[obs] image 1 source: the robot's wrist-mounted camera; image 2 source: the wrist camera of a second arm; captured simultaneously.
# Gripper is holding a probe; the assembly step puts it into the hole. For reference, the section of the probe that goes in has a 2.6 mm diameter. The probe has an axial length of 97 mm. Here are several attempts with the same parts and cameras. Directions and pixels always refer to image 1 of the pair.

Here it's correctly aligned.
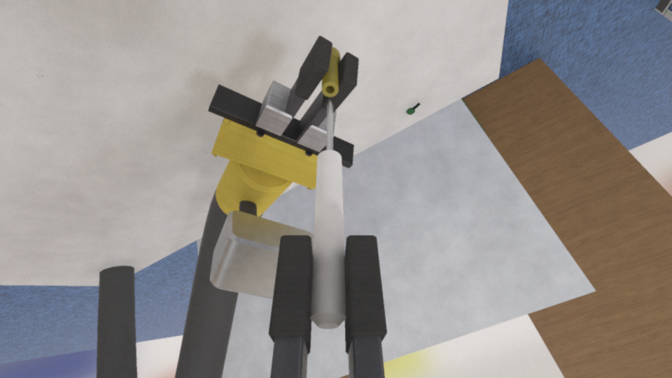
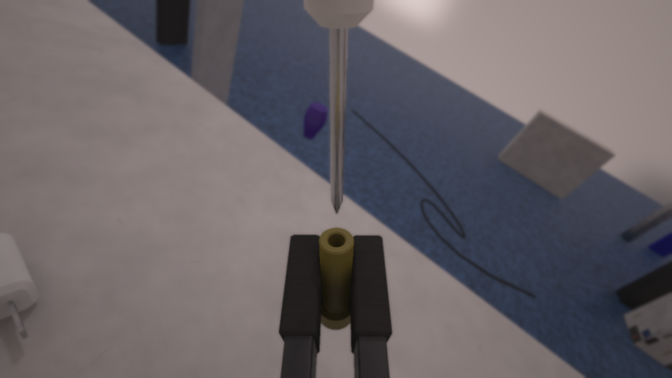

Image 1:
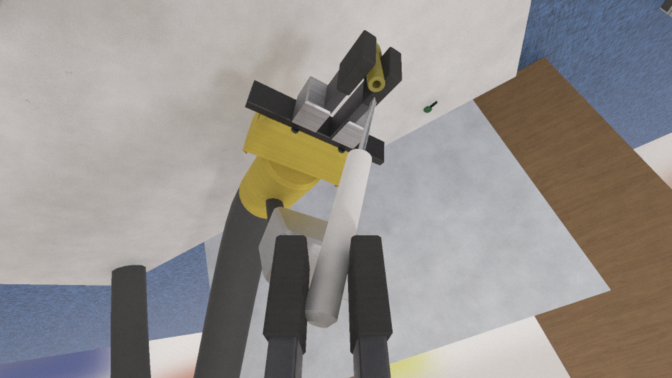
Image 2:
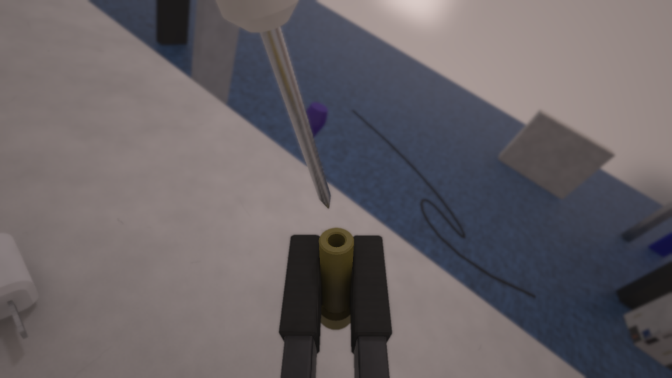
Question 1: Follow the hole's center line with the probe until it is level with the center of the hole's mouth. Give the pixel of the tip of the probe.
[372, 84]
